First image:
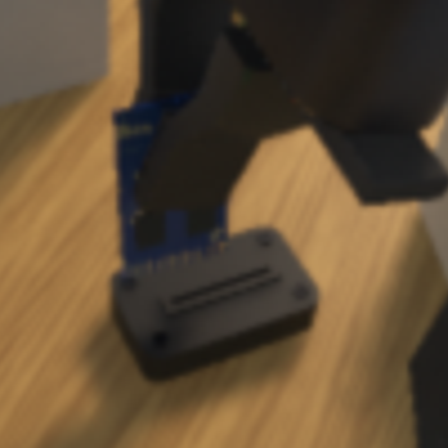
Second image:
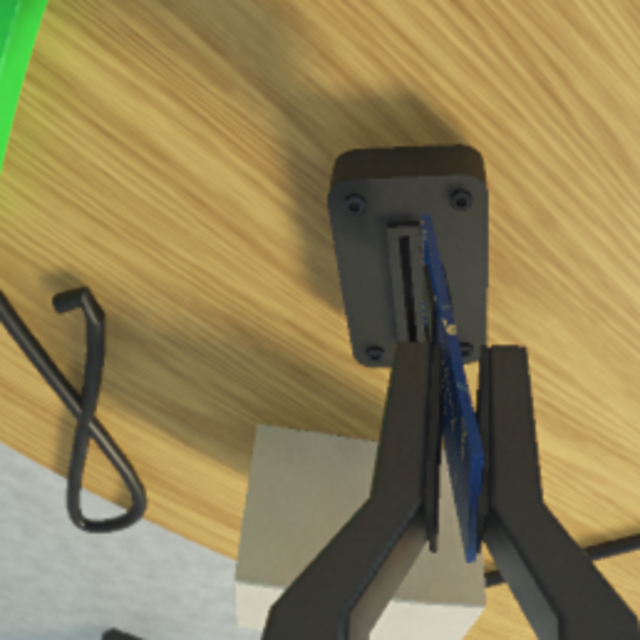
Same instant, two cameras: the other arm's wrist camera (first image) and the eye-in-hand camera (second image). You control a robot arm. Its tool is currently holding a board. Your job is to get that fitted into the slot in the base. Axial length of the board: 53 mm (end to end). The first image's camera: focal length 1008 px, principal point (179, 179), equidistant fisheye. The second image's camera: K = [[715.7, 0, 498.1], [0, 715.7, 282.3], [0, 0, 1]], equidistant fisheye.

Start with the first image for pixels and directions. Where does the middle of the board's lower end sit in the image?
(174, 264)
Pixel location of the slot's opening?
(221, 285)
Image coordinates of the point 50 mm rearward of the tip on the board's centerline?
(174, 108)
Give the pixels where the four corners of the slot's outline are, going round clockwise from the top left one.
(169, 299), (268, 266), (271, 271), (172, 305)
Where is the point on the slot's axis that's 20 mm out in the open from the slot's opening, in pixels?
(227, 236)
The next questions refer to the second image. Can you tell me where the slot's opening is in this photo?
(408, 292)
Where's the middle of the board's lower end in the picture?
(426, 277)
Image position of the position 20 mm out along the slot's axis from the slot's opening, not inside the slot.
(407, 361)
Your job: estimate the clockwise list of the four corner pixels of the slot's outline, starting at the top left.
(398, 236), (408, 236), (417, 342), (408, 342)
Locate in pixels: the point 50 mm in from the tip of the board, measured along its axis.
(470, 498)
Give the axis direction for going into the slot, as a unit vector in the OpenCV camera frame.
[-0.08, -0.65, 0.75]
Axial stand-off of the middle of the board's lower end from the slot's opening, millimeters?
10 mm
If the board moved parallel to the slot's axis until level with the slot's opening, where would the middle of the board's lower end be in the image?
(426, 246)
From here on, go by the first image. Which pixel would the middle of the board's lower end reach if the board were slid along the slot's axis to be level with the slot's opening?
(173, 287)
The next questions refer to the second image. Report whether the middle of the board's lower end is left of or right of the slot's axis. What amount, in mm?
Right, 4 mm
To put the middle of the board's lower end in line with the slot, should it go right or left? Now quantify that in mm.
Left, 4 mm
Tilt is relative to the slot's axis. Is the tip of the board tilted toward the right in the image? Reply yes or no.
no
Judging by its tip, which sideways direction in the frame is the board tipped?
Left
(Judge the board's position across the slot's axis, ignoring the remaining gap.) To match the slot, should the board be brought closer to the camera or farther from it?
Farther
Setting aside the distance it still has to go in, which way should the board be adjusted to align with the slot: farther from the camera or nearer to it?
Farther
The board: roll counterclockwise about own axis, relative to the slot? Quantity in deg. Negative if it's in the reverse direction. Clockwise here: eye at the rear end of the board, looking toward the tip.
-2
